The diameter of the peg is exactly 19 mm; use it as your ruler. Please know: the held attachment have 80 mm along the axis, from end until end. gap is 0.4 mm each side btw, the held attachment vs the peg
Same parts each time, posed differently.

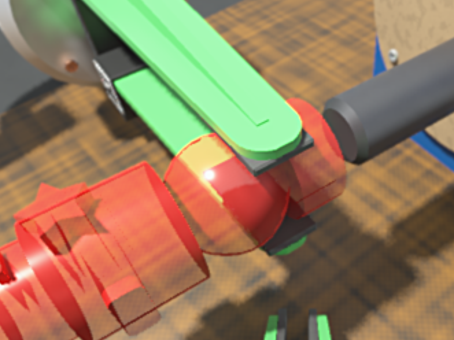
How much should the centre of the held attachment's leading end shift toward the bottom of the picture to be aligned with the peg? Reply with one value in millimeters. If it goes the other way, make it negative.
0.0
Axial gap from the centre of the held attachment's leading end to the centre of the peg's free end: 8.0 mm

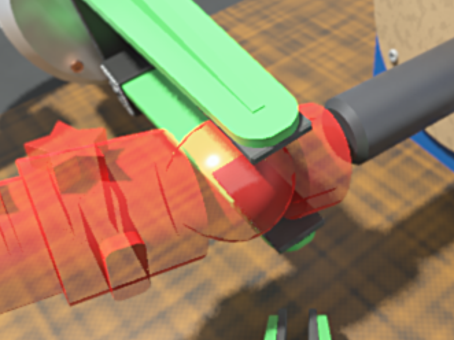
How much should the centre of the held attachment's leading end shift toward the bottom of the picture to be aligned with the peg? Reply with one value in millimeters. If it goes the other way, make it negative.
-2.2
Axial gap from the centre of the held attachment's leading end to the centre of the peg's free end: 6.1 mm

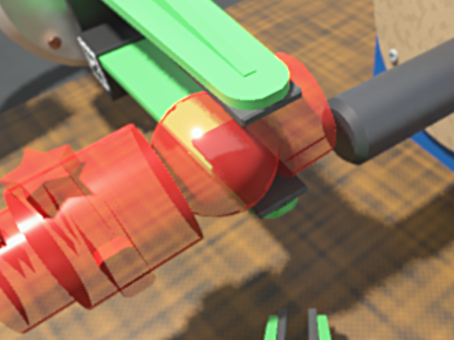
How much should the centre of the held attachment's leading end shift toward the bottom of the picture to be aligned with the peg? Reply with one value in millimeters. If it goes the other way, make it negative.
+10.9
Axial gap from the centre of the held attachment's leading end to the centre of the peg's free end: 5.8 mm

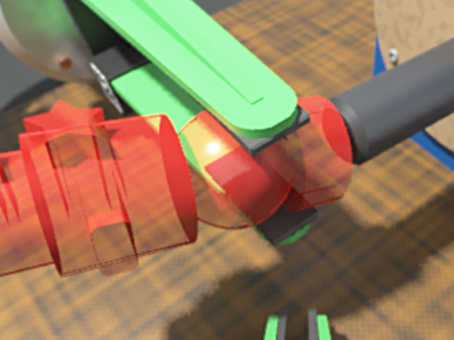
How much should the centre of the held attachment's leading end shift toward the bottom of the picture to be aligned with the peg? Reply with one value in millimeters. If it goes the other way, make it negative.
-1.5
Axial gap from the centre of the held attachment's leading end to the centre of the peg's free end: 4.6 mm

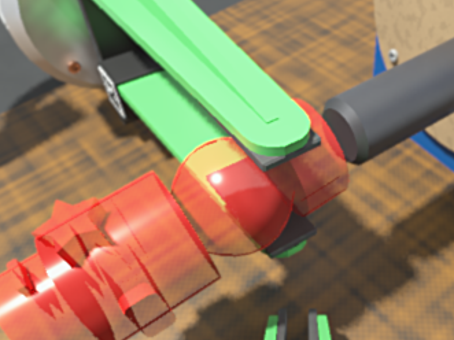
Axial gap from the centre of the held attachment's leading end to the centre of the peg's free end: 6.2 mm

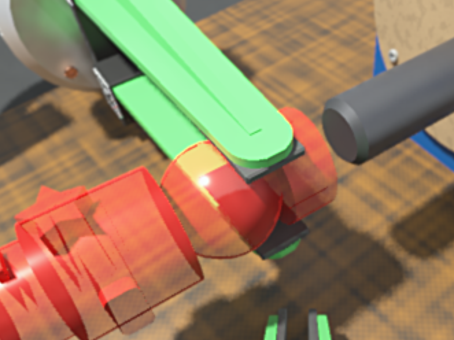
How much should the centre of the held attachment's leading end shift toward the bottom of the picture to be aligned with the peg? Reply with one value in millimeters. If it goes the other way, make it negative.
-0.9
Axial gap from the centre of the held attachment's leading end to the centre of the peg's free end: 8.9 mm

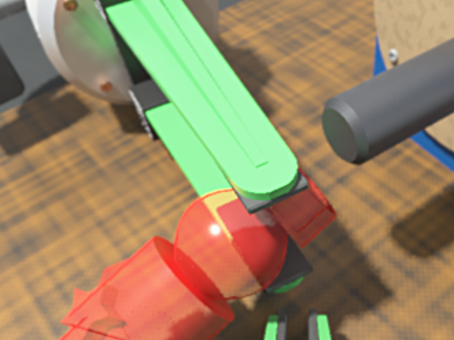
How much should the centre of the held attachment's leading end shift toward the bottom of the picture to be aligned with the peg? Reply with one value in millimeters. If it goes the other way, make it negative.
-5.4
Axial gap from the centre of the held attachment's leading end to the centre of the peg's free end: 12.0 mm

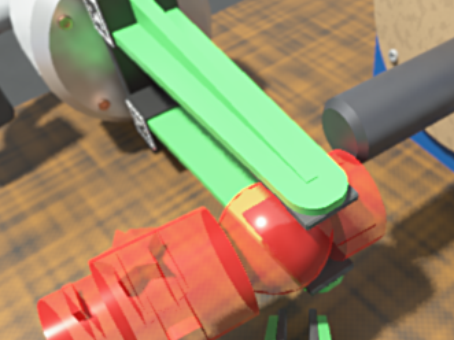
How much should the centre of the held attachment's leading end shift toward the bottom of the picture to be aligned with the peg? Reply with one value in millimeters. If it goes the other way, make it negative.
-16.1
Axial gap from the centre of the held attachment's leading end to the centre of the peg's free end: 1.2 mm
